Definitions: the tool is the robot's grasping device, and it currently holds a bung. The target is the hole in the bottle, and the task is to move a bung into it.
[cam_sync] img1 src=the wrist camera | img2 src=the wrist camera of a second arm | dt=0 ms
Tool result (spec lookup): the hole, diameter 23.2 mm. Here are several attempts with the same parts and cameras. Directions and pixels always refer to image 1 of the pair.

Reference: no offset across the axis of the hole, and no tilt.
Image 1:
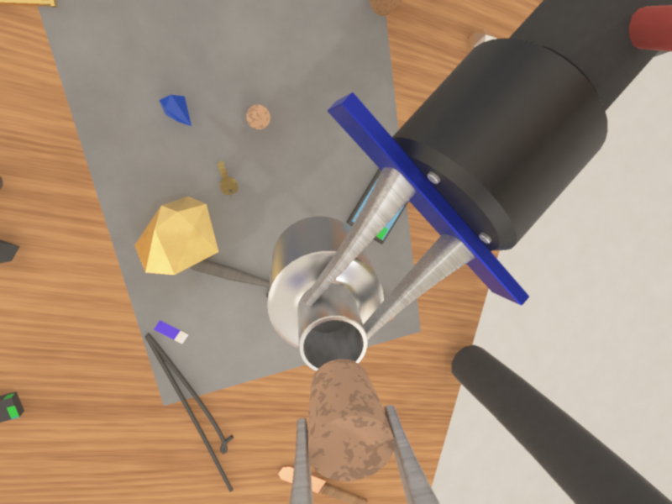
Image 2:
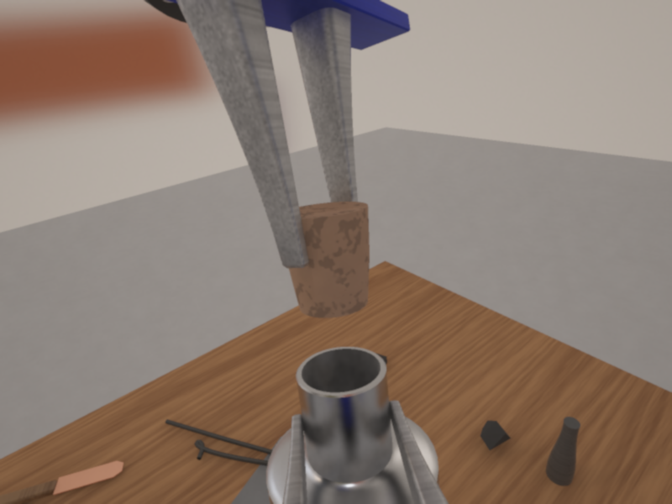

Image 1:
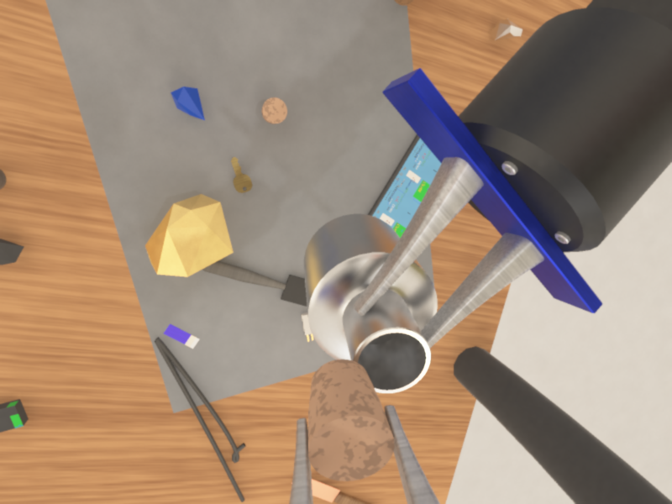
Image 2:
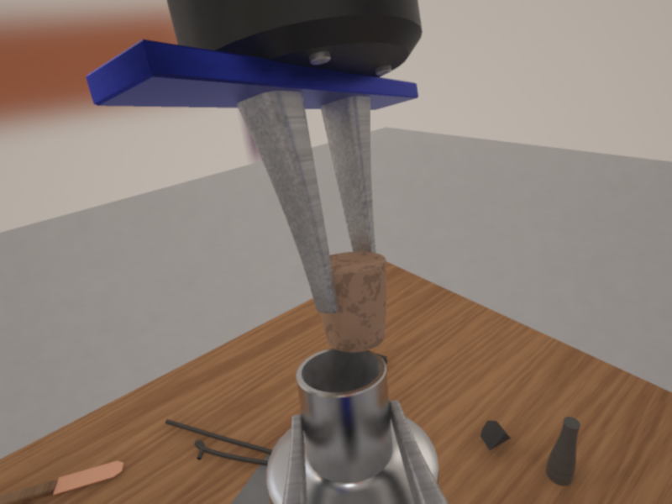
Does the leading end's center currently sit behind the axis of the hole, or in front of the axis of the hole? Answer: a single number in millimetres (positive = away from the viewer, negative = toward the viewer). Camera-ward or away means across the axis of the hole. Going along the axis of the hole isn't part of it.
2.5
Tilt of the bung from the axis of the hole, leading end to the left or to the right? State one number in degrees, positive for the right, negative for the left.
0
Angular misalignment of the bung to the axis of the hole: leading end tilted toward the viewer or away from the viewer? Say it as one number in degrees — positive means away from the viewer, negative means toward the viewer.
0
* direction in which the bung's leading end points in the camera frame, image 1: [-0.10, -0.37, 0.93]

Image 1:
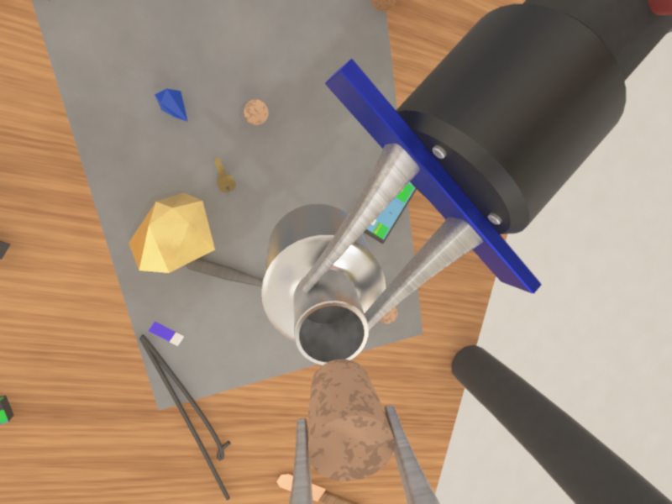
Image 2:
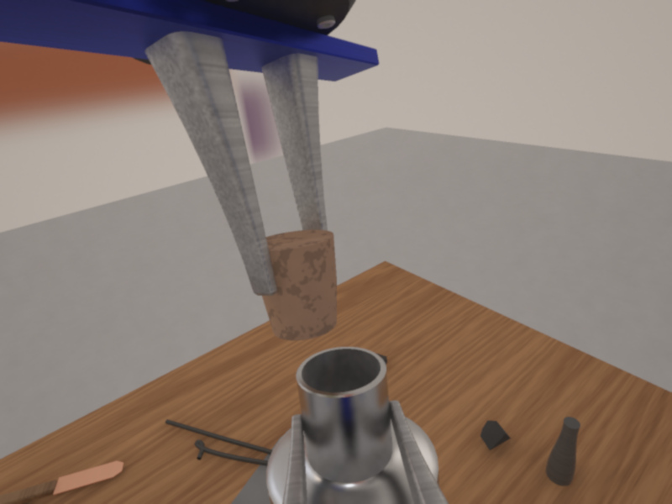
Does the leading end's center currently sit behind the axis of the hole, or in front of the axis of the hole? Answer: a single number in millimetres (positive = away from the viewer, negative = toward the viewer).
11.1
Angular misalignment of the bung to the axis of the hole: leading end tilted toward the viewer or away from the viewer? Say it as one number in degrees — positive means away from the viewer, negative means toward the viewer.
-1
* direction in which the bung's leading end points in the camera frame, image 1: [-0.10, -0.37, 0.93]

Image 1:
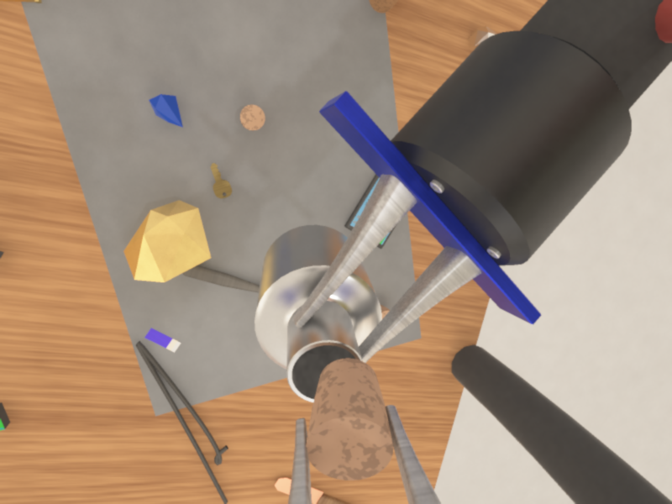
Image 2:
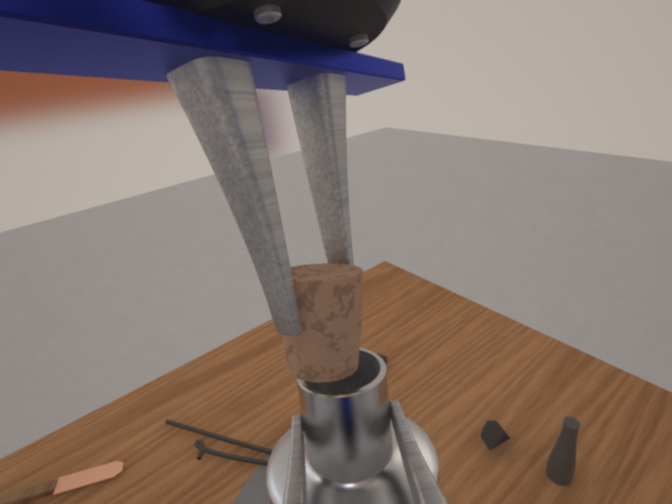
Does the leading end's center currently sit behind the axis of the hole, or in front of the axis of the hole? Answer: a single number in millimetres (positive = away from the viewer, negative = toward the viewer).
1.1
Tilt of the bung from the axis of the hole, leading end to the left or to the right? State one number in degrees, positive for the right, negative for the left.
7
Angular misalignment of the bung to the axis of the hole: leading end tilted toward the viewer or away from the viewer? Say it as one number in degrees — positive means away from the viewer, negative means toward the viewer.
0
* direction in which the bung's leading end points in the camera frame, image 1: [0.03, -0.39, 0.92]
